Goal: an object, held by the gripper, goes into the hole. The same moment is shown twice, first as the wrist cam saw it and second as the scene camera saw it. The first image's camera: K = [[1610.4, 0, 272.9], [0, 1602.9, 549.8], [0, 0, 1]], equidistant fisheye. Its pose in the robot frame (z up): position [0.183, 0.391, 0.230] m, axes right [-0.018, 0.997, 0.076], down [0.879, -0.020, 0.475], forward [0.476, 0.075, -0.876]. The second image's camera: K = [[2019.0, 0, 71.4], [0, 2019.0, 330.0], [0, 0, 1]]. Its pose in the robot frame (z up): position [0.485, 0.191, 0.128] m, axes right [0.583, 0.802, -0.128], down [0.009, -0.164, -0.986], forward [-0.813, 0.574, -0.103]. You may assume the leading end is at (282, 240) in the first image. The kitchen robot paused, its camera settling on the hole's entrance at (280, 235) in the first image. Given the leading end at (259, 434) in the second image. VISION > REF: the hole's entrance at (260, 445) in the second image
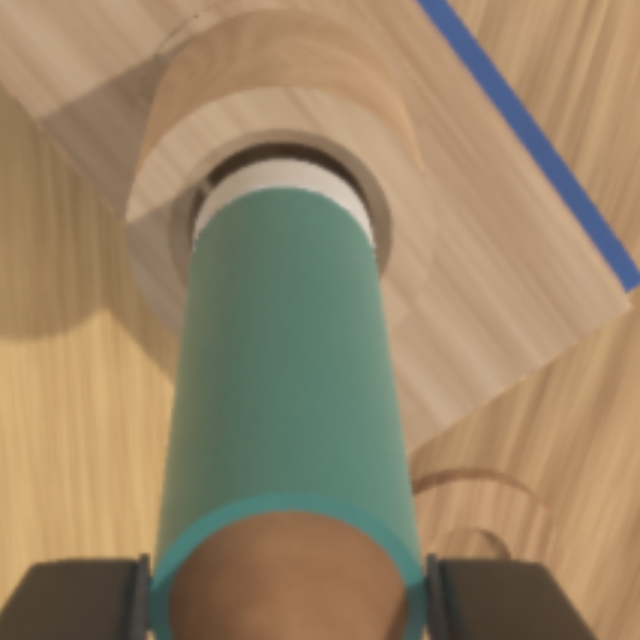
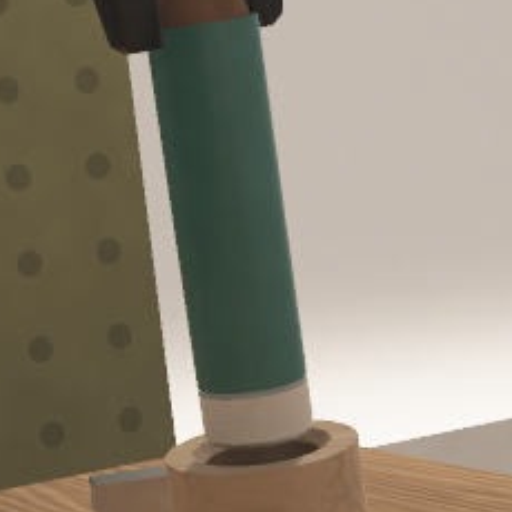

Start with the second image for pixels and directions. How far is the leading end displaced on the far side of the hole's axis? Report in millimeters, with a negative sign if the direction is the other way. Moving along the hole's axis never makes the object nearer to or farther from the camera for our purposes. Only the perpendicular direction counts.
0
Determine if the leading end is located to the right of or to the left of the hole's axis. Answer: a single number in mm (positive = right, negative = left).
0
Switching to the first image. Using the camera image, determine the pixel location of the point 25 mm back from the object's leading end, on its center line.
(284, 339)
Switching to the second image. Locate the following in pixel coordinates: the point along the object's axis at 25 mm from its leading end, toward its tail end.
(238, 287)
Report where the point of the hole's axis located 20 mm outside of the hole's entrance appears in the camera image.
(244, 328)
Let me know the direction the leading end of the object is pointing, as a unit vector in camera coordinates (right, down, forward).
[0.15, 0.97, 0.19]
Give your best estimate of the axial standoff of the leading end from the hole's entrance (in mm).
2
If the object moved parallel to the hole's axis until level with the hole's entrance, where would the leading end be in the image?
(261, 445)
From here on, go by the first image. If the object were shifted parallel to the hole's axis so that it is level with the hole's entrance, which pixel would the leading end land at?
(282, 234)
